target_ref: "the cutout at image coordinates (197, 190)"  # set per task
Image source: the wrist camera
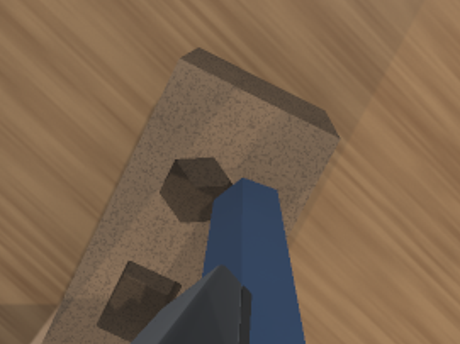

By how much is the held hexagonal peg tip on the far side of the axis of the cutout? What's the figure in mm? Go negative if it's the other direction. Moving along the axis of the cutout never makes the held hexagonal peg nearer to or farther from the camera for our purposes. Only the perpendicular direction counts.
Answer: 1.2
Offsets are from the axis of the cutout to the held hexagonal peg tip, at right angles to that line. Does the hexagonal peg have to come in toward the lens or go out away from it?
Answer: in
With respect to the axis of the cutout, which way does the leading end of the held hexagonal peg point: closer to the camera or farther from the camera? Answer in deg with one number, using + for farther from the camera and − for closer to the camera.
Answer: 0.7
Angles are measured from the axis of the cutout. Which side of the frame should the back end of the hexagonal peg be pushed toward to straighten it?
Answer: Left
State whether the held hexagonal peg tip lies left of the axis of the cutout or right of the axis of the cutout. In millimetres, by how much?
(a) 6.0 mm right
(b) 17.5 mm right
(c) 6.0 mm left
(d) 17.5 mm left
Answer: b
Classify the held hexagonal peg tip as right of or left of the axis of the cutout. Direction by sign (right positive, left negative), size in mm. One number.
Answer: 17.5
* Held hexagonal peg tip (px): (248, 212)
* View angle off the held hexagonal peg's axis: 18.7 degrees
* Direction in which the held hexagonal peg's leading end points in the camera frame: [-0.05, -0.17, 0.98]
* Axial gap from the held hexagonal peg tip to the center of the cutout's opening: 6.7 mm
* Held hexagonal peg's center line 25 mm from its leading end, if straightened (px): (245, 242)
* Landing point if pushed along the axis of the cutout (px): (249, 205)
